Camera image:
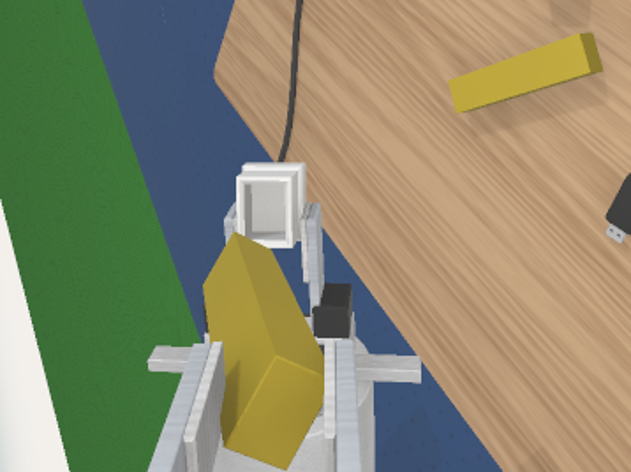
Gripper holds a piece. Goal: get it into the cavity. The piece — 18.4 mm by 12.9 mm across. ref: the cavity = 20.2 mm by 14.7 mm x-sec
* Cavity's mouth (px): [263, 212]
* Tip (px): [237, 266]
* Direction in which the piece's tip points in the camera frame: [-0.26, -0.10, 0.96]
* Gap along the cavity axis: 31.9 mm
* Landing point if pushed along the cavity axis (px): [261, 237]
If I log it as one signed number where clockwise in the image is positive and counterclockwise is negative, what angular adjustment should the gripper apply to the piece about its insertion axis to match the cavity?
-31.0°
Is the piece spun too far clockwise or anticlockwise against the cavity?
clockwise
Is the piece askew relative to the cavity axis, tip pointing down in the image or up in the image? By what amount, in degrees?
1.2 degrees up
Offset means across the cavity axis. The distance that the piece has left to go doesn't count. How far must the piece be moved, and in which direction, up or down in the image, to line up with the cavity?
8.8 mm up
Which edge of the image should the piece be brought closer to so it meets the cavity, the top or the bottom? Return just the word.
top
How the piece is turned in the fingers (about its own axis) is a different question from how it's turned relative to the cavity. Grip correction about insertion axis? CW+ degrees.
-31.6°
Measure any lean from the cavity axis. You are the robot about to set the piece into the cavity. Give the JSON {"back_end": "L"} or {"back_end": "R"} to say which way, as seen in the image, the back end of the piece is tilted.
{"back_end": "R"}
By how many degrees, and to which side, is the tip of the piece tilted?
20.8° to the left
